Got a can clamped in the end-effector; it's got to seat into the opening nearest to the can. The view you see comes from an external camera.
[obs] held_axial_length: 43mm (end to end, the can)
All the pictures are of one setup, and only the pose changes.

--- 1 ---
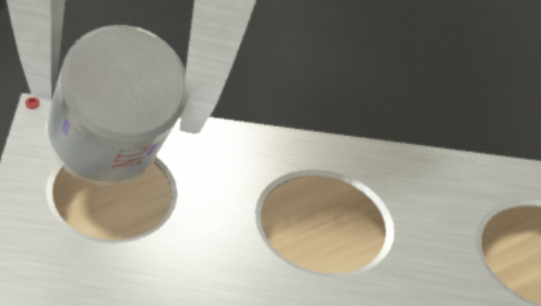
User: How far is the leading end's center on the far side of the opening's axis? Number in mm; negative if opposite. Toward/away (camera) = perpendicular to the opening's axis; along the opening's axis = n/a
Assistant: +10.0

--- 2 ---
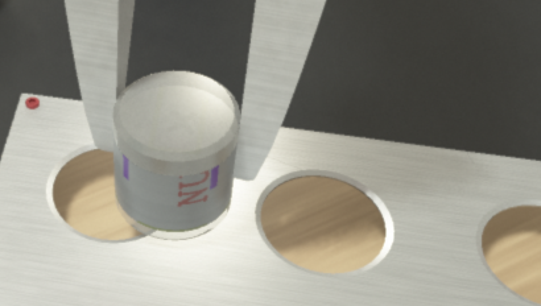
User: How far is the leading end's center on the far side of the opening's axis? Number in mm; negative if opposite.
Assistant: -3.9

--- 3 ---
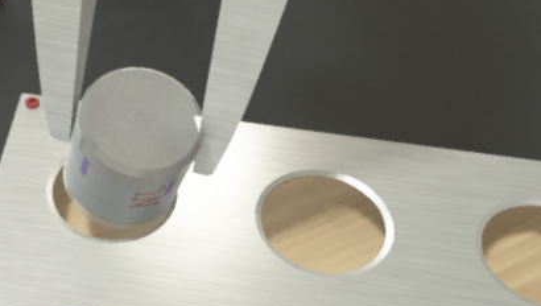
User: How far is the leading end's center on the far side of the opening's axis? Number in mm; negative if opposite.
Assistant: +0.9

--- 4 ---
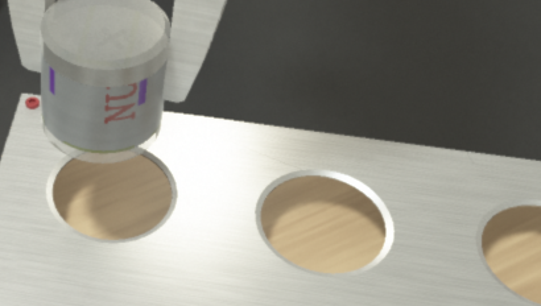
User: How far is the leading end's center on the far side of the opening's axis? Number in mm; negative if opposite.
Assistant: +5.0

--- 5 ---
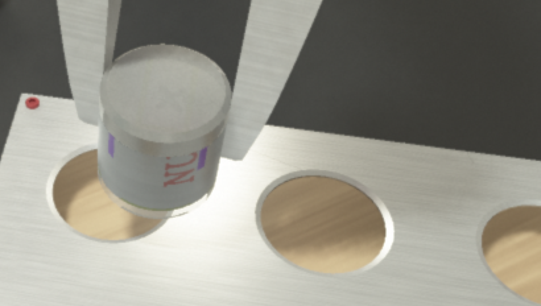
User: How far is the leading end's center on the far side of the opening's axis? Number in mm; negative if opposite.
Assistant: -4.8

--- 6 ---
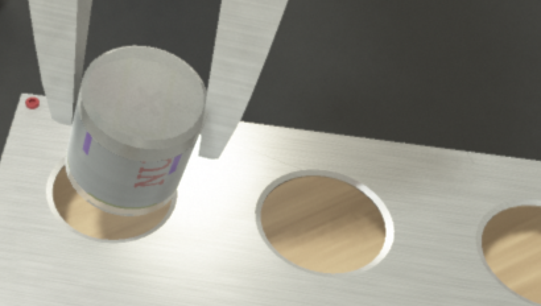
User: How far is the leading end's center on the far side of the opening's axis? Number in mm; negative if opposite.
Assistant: -1.3

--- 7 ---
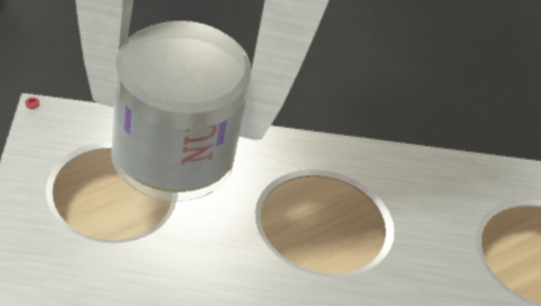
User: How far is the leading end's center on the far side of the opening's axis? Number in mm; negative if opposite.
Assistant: -6.3

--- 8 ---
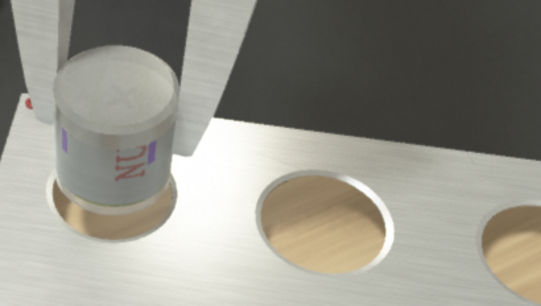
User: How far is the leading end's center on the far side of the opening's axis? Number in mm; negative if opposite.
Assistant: 0.0
